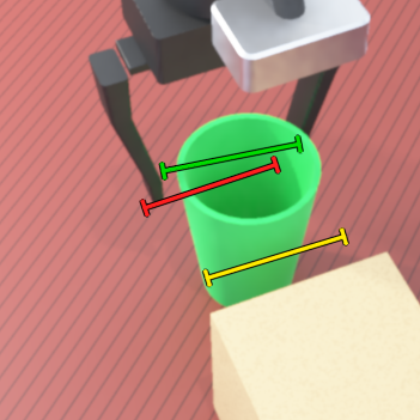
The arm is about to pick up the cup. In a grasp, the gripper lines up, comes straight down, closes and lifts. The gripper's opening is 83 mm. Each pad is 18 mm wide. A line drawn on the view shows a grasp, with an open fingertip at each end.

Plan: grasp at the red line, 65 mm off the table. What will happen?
A finger hits the cup on the way in.
